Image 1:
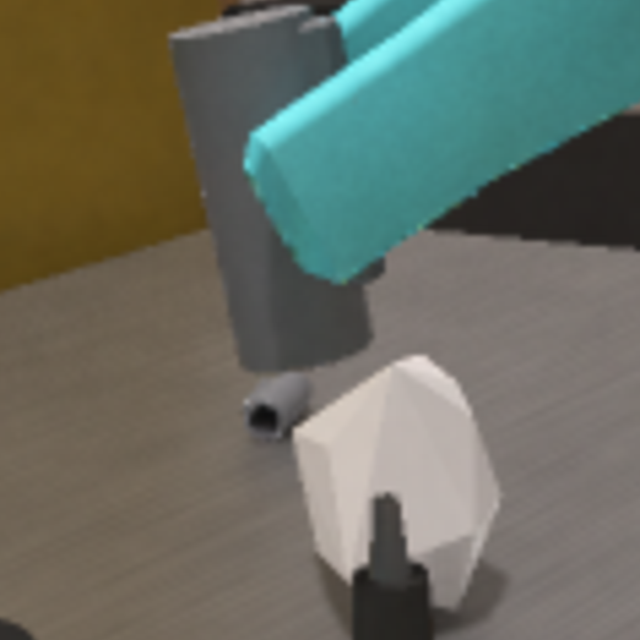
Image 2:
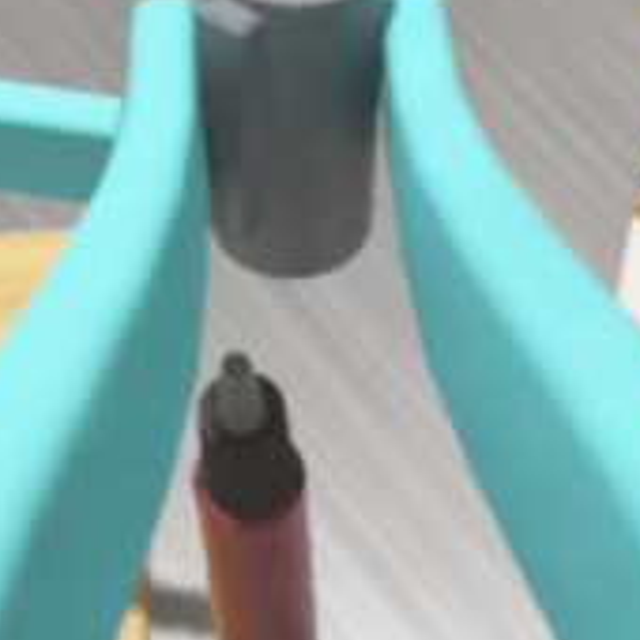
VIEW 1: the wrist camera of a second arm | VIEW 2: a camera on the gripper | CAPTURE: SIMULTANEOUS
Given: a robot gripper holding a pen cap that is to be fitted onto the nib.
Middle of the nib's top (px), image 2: (236, 364)
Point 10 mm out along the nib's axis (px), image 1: (379, 396)
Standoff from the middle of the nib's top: 13.7 mm
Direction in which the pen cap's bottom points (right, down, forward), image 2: [-0.02, 0.73, 0.68]
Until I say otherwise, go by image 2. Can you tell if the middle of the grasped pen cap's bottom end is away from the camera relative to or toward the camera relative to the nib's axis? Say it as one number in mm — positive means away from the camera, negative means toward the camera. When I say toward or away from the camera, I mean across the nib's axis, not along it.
5.0
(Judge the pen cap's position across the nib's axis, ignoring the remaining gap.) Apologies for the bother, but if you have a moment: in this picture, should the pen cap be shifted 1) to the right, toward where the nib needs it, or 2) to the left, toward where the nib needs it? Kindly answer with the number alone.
2
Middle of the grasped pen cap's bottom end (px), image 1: (307, 352)
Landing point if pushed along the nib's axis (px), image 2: (297, 304)
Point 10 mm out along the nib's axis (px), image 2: (229, 302)
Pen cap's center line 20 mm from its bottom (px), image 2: (293, 41)
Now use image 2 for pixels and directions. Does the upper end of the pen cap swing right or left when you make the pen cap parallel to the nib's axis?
Left
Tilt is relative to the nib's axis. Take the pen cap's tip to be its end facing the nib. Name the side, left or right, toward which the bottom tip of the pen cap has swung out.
left
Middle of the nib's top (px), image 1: (385, 498)
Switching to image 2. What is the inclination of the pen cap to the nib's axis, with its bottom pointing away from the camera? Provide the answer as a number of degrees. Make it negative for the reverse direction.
-7
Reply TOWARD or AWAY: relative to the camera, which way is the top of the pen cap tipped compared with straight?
AWAY
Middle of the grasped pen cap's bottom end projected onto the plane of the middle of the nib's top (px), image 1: (317, 490)
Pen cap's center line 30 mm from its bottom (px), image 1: (239, 26)
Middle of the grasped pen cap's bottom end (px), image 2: (290, 216)
